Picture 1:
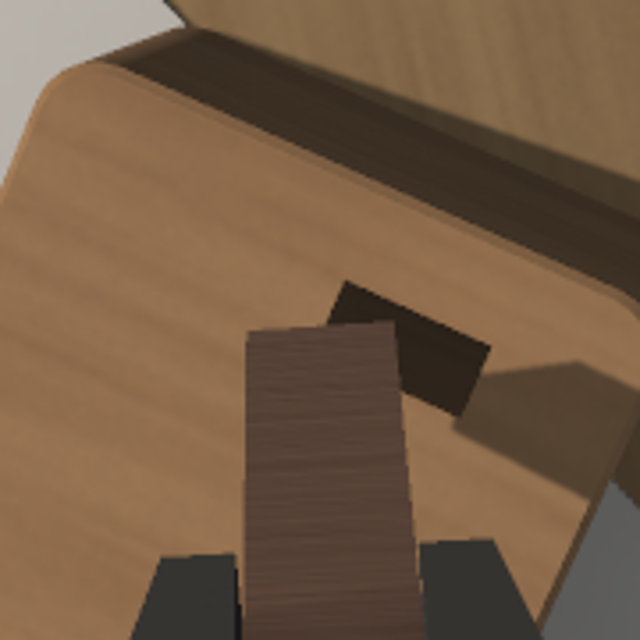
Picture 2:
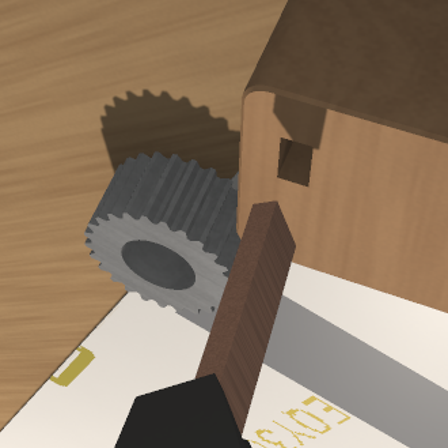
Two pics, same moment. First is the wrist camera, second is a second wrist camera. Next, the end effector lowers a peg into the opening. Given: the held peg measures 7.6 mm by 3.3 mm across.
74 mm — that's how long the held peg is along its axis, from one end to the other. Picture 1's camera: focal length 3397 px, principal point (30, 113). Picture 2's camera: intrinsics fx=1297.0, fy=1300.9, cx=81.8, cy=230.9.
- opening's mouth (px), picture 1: (402, 349)
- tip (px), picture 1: (322, 355)
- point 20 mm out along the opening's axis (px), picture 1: (341, 419)
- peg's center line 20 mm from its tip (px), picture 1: (329, 519)
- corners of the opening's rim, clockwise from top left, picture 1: (344, 279), (492, 346), (460, 418), (313, 351)
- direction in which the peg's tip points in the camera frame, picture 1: [0.07, -0.31, 0.95]
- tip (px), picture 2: (274, 225)
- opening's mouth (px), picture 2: (294, 162)
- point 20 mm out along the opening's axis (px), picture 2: (240, 286)
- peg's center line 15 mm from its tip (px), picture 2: (249, 305)
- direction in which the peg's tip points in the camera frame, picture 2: [0.30, -0.64, 0.70]
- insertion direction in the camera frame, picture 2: [0.41, -0.77, 0.48]
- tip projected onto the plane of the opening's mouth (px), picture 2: (295, 177)
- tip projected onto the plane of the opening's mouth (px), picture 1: (347, 329)
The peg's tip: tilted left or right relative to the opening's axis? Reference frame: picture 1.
left
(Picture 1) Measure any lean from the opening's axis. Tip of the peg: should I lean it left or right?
Right.
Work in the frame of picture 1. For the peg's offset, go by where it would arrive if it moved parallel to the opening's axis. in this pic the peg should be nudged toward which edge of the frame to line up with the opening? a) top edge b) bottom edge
b
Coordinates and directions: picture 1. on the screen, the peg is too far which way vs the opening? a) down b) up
b
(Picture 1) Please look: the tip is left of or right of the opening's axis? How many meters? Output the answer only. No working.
0.003 m left
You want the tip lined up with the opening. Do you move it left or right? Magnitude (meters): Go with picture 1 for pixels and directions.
0.003 m right
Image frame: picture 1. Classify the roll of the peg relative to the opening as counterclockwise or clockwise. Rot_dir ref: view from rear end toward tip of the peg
counterclockwise
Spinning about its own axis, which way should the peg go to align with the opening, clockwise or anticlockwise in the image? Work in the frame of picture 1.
It should go clockwise.
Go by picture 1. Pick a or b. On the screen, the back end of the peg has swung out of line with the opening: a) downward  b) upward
a
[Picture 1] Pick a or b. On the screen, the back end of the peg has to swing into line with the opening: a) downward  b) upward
b
